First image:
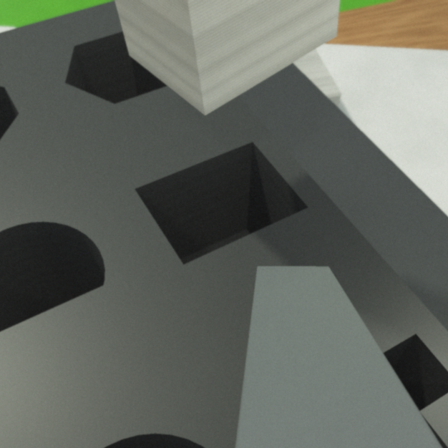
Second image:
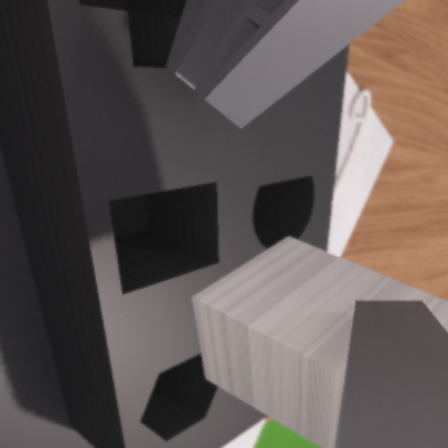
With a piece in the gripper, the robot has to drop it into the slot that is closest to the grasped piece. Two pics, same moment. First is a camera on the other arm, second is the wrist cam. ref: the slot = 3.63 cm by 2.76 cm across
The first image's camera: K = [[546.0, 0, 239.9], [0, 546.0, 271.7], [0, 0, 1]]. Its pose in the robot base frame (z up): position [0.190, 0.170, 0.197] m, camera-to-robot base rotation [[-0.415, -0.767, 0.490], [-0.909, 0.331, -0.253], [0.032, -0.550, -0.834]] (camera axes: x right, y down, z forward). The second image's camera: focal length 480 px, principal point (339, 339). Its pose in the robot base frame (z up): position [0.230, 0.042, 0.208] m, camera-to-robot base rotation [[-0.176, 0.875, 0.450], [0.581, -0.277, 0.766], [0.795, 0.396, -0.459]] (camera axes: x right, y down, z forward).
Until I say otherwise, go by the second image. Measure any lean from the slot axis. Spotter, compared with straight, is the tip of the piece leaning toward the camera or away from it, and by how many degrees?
Toward the camera, 6°

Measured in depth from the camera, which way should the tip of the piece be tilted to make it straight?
Away from the camera

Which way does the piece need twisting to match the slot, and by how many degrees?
Clockwise, 9°

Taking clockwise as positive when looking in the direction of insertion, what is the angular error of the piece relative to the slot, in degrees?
-9°

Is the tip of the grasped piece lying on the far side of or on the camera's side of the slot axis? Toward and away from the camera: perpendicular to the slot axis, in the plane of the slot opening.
Camera's side
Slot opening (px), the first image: (220, 198)
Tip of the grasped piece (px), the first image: (232, 48)
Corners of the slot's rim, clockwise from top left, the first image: (134, 188), (252, 141), (308, 207), (183, 264)
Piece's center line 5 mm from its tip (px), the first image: (230, 26)
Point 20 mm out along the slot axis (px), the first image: (221, 140)
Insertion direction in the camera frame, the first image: [-0.03, 0.55, 0.83]
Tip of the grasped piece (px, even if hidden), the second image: (245, 304)
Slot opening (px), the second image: (171, 236)
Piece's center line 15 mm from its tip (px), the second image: (291, 327)
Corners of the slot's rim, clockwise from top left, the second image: (108, 200), (217, 181), (219, 262), (122, 294)
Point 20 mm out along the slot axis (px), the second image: (216, 257)
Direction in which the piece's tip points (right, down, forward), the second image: [-0.83, -0.41, 0.37]
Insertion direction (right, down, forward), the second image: [-0.79, -0.40, 0.46]
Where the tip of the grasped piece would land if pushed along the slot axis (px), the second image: (156, 258)
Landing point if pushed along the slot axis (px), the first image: (229, 175)
